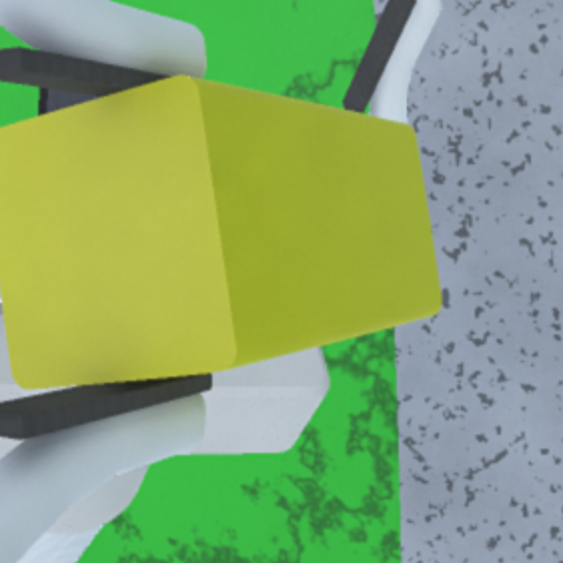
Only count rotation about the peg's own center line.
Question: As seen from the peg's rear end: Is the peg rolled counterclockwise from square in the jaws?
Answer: Yes
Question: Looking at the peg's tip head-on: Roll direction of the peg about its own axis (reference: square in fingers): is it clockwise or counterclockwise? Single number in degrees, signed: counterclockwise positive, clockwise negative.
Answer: -9.6
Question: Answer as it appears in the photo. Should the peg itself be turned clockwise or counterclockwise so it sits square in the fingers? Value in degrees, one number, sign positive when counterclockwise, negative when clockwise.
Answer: -9.6
